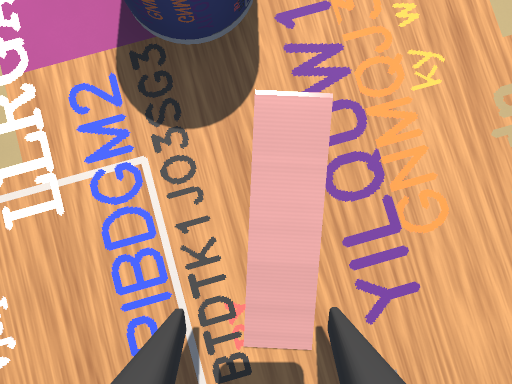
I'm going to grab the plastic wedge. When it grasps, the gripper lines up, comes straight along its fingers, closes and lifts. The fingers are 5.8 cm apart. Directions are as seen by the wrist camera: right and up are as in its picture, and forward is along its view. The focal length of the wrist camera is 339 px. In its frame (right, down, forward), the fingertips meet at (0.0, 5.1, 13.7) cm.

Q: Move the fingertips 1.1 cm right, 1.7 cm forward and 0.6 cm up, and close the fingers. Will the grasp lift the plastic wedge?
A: No

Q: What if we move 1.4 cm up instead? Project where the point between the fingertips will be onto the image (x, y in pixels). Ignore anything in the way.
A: (256, 283)

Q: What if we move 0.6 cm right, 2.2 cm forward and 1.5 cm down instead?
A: (268, 332)

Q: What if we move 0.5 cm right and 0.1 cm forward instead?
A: (268, 318)

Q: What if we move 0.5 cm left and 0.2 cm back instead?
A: (243, 321)
